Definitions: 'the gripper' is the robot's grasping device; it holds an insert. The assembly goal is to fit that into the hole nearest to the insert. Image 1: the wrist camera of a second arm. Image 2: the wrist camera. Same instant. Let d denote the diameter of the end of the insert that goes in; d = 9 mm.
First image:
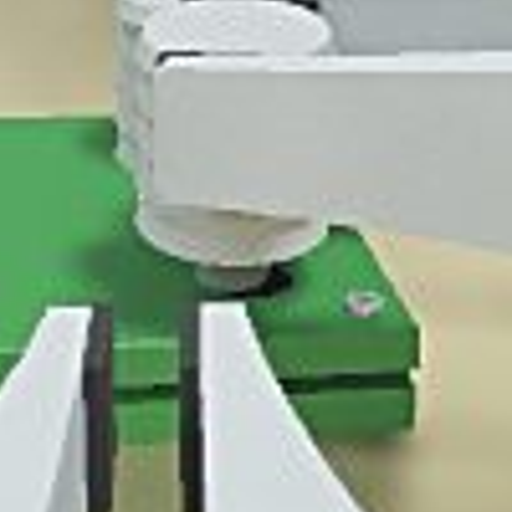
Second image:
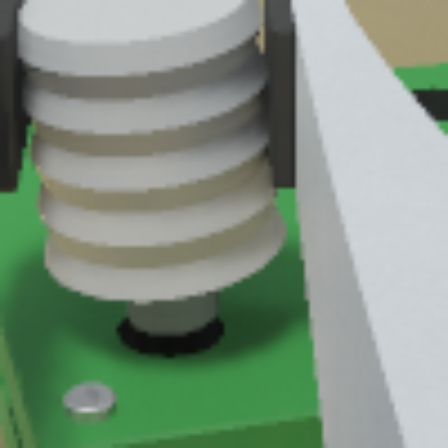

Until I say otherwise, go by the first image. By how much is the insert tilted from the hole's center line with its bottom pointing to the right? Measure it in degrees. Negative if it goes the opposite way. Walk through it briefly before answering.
Bottom at (231, 273)
30 mm back along its center line: (235, 45)
If it were straight, that would be at (236, 37)
The difference has a component of 0.1 px to the left
At about 8.67 px/mm, that's 0.1 / 8.67 = 0.0 mm
Its tail end leans asin(0.0 / 30) = 0° that way
Answer: 0

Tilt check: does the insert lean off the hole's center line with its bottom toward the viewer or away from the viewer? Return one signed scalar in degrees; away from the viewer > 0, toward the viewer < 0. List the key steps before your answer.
If it were straight, the insert would be seen about 66° from end-on
It's seen about 60° from end-on
Its tail end leans 66 - 60 = 6° toward the viewer, so its bottom points away from the viewer
Answer: 6

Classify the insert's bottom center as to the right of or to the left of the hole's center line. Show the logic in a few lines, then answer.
Bottom at (231, 273), hole at (250, 279)
Gap along the axis ≈ 0.6 mm
Pushed straight in, it lands at (231, 277)
Its miss has a component of 19.1 px to the left
Scale that way ≈ 8.21 px/mm
Offset = 19.1 / 8.21 = 2.3 mm
Answer: left
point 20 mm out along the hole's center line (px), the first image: (254, 124)
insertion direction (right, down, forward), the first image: [0.00, 0.94, 0.35]
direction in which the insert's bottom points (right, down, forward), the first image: [0.00, 0.90, 0.43]
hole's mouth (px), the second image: (170, 329)
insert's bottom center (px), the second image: (173, 311)
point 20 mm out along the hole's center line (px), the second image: (166, 133)
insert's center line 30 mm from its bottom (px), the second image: (137, 19)
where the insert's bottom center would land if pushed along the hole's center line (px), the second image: (174, 316)
